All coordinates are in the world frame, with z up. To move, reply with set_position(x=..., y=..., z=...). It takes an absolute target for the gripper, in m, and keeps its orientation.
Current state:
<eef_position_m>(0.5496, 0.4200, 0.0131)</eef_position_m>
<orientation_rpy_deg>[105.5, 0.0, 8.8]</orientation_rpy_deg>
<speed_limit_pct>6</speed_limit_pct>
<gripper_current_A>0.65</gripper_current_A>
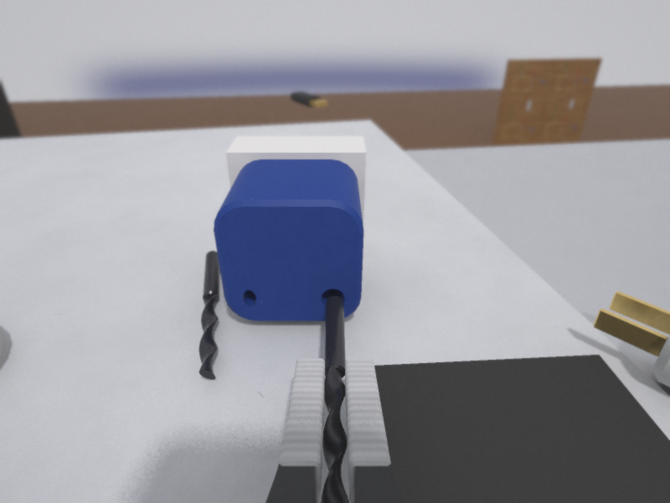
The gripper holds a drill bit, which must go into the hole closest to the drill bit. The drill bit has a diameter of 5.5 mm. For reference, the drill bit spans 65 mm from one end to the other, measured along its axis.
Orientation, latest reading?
[105.5, 0.0, 8.8]
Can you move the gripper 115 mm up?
set_position(x=0.5496, y=0.4200, z=0.1281)
